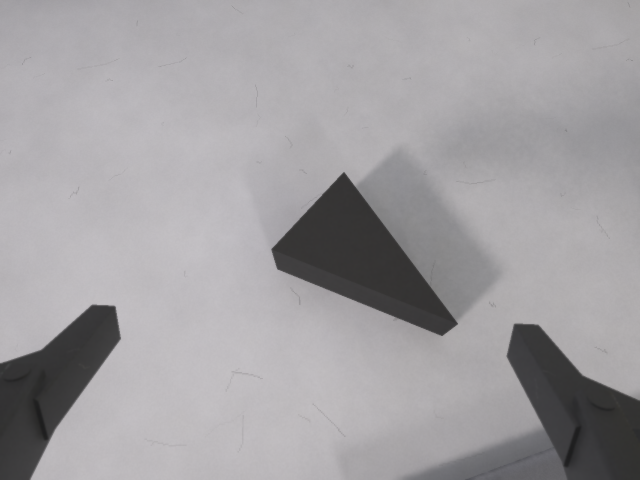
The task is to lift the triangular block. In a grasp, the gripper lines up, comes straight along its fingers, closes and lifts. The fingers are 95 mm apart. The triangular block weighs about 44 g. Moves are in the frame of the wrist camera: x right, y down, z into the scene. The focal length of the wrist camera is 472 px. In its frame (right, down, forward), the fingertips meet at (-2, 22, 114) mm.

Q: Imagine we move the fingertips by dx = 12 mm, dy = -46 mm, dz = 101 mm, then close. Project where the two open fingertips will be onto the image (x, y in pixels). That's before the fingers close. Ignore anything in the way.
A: (239, 184) and (447, 192)

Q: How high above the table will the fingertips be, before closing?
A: 17 mm

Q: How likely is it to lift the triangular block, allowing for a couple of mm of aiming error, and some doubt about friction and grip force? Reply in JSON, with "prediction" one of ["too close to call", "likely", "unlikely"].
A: {"prediction": "unlikely"}

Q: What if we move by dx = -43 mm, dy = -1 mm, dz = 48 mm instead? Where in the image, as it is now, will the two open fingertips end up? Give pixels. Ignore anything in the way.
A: (53, 297) and (326, 309)

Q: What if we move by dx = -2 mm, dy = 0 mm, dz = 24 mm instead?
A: (147, 308) and (471, 323)
